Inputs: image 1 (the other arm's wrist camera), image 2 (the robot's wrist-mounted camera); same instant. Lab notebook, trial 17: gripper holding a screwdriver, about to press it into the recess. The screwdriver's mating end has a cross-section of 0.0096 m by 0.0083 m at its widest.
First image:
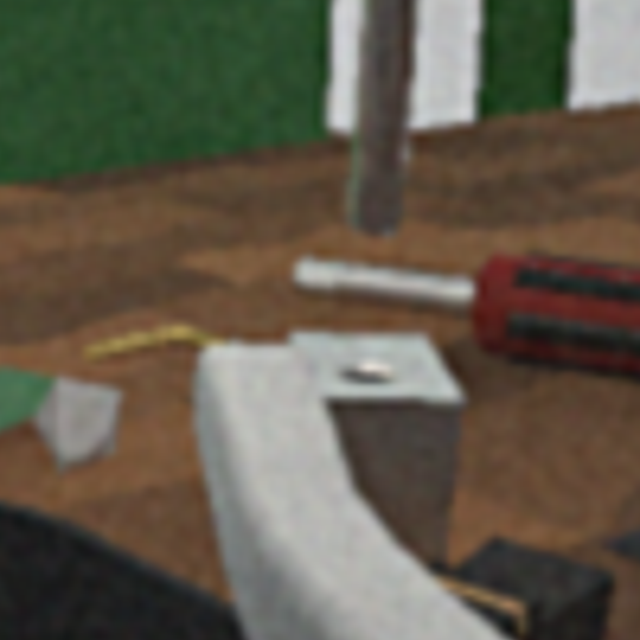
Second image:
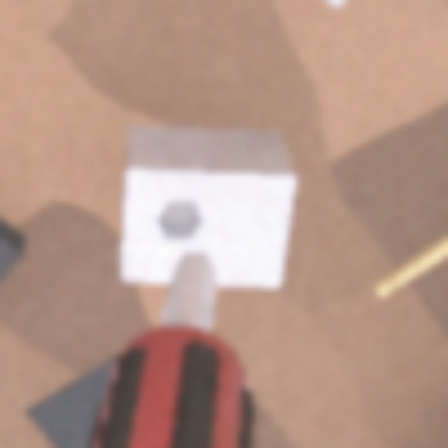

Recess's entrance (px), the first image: [367, 374]
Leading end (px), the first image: [373, 229]
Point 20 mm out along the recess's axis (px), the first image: [375, 262]
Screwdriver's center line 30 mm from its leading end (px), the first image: [387, 58]
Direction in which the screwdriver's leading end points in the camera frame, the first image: [0.01, 0.91, 0.41]
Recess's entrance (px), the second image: [180, 222]
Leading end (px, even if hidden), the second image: [194, 268]
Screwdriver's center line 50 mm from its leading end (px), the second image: [178, 389]
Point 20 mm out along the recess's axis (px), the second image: [183, 259]
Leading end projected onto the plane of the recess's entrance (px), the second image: [189, 220]
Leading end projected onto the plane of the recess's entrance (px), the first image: [364, 370]
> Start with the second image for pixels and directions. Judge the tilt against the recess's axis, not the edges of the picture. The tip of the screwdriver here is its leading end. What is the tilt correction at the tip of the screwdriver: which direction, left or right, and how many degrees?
Left, 6°
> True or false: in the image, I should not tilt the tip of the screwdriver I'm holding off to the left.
False
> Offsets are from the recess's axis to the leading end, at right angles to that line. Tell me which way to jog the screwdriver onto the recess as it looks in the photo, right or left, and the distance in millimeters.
Left, 2.1 millimeters
